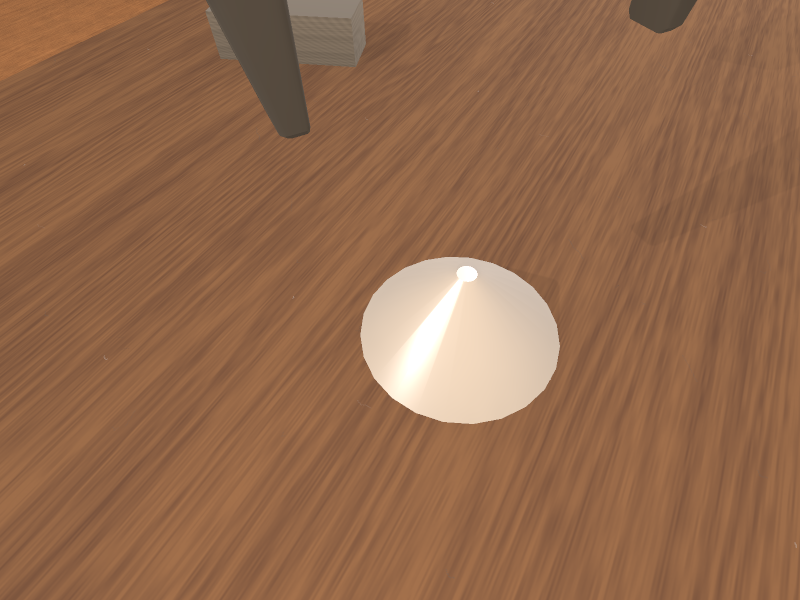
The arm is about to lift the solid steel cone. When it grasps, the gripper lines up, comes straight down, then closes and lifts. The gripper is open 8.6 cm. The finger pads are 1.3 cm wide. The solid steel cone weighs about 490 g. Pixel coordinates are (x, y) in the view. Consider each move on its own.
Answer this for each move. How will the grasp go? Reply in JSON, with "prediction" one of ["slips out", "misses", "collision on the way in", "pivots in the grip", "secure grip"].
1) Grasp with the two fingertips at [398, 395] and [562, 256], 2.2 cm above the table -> {"prediction": "slips out"}
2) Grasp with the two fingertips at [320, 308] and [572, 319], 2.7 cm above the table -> {"prediction": "slips out"}
